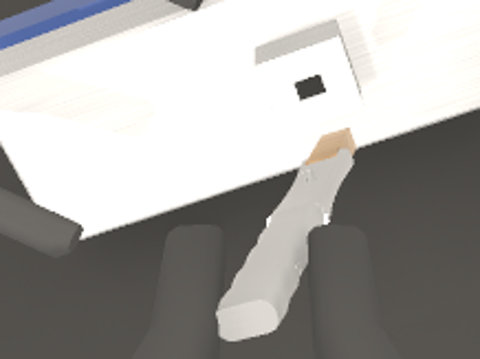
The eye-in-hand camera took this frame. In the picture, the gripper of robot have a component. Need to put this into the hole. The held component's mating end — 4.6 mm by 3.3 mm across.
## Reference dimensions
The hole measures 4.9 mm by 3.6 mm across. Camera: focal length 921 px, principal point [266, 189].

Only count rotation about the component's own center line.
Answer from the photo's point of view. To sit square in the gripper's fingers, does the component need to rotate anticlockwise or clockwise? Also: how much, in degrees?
Clockwise, 21°
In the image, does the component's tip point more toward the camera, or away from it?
Away
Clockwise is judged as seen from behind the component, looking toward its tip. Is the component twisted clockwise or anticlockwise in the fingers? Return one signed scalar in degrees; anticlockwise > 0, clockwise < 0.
+21
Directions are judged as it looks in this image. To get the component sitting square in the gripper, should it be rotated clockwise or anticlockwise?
Clockwise
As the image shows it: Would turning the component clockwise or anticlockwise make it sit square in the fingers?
Clockwise
